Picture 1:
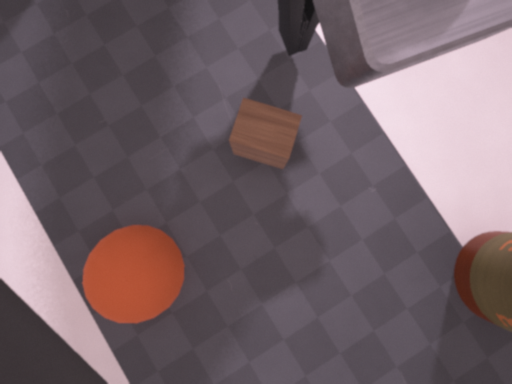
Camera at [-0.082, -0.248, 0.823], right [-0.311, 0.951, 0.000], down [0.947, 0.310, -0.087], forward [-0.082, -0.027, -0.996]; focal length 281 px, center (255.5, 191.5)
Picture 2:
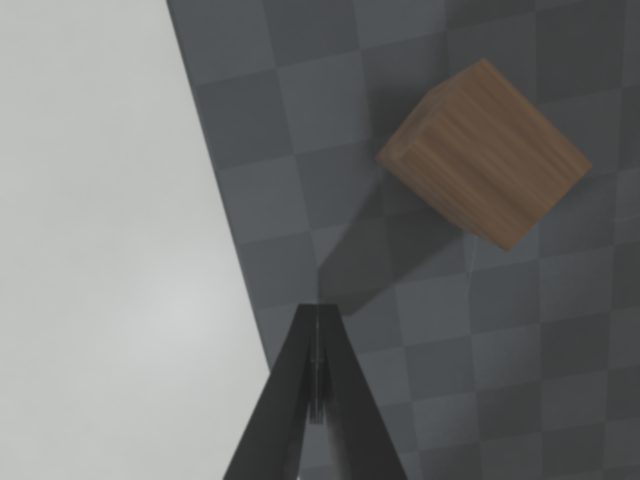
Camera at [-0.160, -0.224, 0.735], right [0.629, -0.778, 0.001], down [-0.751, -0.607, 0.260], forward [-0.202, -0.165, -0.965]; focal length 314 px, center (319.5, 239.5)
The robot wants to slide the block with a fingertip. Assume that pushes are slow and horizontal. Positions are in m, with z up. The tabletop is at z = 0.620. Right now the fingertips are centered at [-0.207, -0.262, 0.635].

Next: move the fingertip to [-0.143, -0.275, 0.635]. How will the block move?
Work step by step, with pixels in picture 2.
The push goes from [317, 329] to [474, 213].
In picture 2, it goes mostly right.
The center of mass is at [463, 161]. Projected to the push's height, it's at [457, 160].
The push's line passes below the center of mass.
Pushing right, below the center of mass, turns it counterclockwise.
Answer: It slides, and turns counterclockwise by about 35° (seen from above).
